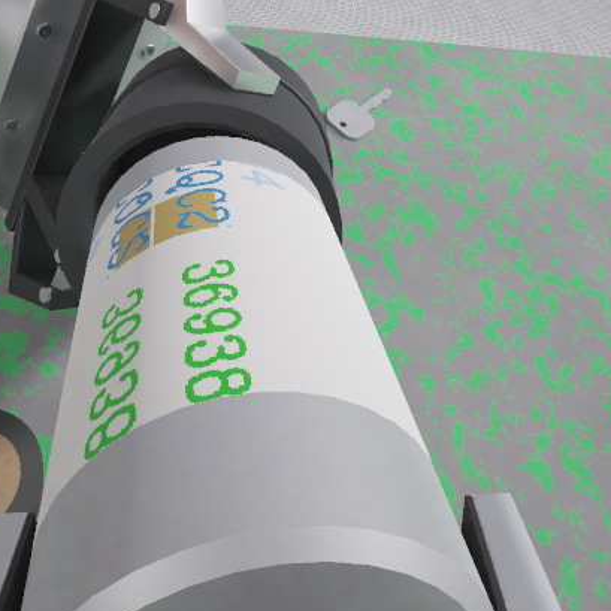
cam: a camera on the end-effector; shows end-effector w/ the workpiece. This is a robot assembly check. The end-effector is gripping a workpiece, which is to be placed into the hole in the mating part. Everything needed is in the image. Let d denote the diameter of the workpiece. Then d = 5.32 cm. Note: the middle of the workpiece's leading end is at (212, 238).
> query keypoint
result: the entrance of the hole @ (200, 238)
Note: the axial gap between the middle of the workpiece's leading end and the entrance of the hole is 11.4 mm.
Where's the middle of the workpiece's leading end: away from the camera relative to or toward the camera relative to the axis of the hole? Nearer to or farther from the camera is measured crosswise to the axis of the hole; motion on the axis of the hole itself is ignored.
Toward
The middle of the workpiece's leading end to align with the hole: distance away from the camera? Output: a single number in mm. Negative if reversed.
7
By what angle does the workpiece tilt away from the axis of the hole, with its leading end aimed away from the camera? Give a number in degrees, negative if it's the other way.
-3.2
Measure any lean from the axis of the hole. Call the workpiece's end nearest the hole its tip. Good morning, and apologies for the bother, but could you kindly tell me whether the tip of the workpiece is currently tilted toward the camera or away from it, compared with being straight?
Toward
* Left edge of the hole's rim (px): (85, 220)
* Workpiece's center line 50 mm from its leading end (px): (231, 405)
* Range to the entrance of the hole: 17.6 cm
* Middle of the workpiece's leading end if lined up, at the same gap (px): (195, 262)
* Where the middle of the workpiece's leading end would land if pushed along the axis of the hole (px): (216, 216)
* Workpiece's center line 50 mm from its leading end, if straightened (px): (188, 387)
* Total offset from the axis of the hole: 7 mm
